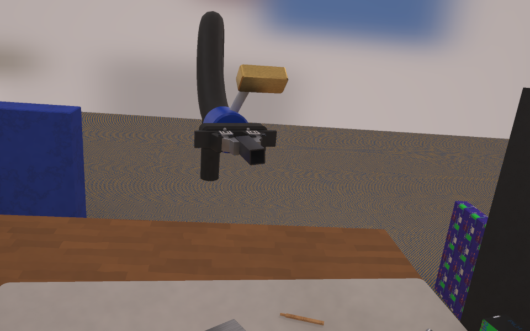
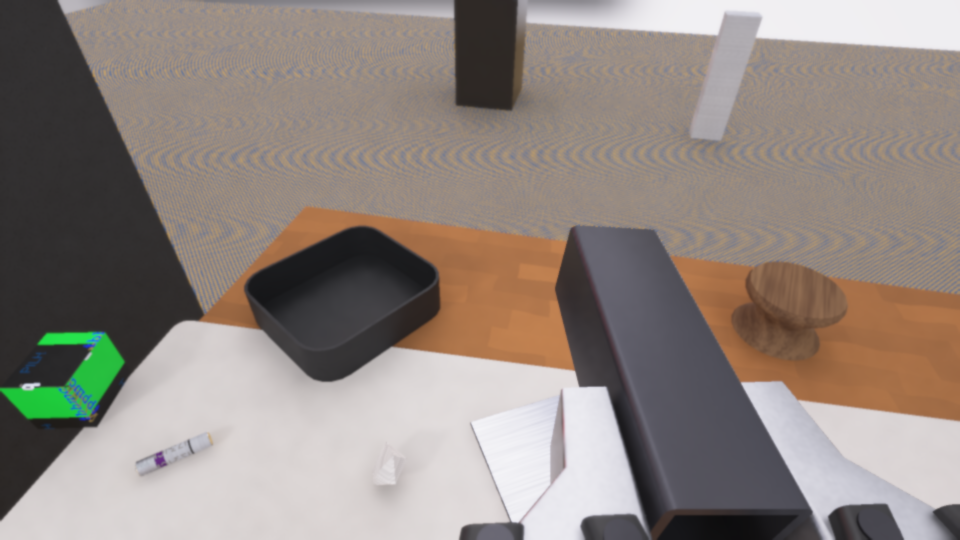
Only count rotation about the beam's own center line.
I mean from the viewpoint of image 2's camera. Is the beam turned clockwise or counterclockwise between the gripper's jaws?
Clockwise
